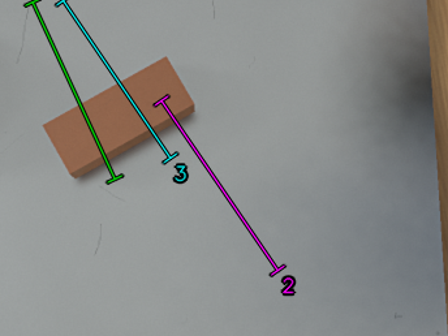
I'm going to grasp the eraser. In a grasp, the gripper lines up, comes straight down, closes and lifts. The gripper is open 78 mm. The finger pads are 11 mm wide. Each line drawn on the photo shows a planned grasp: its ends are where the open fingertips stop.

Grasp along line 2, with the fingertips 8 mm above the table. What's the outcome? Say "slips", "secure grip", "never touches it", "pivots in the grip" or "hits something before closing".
hits something before closing
